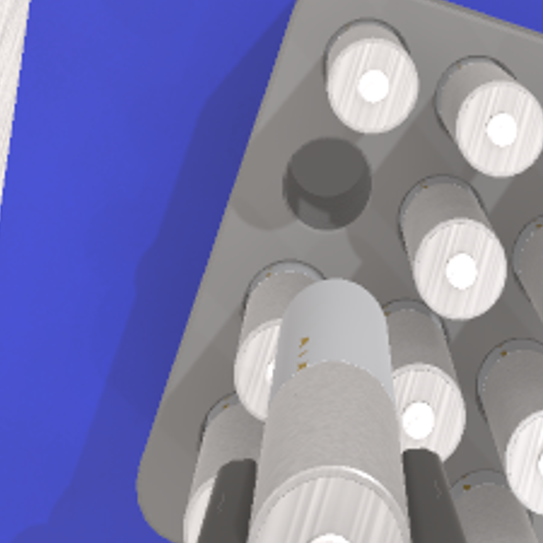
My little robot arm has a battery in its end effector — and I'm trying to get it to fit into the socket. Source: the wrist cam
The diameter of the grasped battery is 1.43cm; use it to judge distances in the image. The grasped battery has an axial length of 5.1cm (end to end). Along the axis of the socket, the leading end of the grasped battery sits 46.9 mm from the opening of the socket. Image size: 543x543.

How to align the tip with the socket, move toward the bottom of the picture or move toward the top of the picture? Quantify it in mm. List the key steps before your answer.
Tip at (333, 337), socket at (328, 184)
Gap along the axis ≈ 46.9 mm
Pushed straight in, it lands at (331, 235)
Its miss has a component of 50.7 px toward the bottom of the picture
Scale that way ≈ 6.15 px/mm
Offset = 50.7 / 6.15 = 8.2 mm
=> 8.2 mm up
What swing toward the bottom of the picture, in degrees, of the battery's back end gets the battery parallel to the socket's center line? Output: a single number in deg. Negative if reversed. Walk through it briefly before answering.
Tip at (333, 337)
30 mm back along its center line: (331, 447)
If it were straight, that would be at (335, 446)
The difference has a component of 1.6 px toward the bottom of the picture
At about 10.8 px/mm, that's 1.6 / 10.8 = 0.1 mm
Its back end leans asin(0.1 / 30) = 0° that way
=> 0
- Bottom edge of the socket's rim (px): (327, 231)
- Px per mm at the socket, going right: 5.7
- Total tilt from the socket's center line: 1 degree
